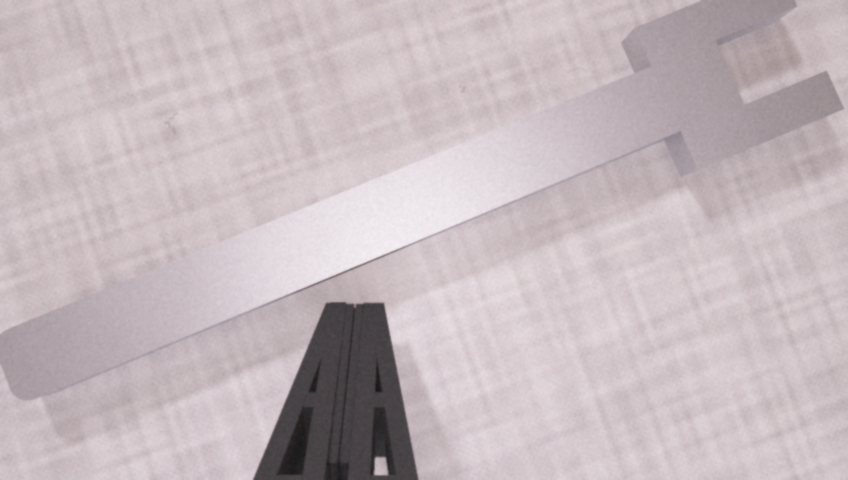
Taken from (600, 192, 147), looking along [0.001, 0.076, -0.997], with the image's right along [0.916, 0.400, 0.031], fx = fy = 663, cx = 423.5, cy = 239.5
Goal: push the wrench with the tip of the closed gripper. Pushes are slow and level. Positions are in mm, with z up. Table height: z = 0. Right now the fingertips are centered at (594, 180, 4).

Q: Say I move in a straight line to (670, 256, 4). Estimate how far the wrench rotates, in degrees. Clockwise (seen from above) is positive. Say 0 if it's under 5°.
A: 0

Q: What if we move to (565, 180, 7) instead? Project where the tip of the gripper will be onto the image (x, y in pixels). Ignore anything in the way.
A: (226, 269)
